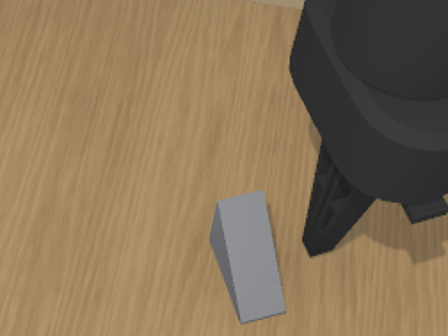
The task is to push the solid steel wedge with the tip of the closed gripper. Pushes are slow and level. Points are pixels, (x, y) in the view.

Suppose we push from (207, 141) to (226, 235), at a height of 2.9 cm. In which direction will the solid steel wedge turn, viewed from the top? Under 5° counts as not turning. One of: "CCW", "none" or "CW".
CCW
